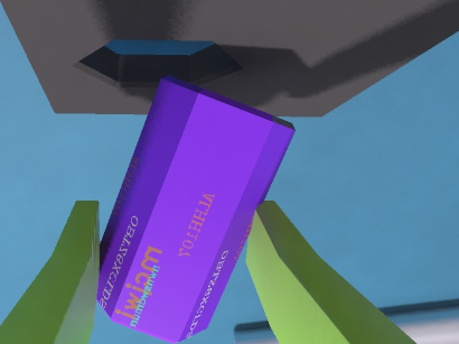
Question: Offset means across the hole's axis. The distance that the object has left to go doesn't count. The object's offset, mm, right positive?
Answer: 14.5 mm
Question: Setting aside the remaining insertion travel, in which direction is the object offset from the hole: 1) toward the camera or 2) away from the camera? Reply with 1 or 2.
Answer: 1
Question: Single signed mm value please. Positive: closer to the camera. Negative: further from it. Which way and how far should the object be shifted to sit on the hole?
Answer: -3.4
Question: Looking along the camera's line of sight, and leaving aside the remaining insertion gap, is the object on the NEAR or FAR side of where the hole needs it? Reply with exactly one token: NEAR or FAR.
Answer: NEAR
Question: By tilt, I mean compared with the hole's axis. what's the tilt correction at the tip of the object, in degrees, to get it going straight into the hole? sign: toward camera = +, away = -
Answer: -15°
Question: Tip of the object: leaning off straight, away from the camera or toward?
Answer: Toward
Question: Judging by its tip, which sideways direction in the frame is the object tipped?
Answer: Right
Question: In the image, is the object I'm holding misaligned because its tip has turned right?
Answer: Yes
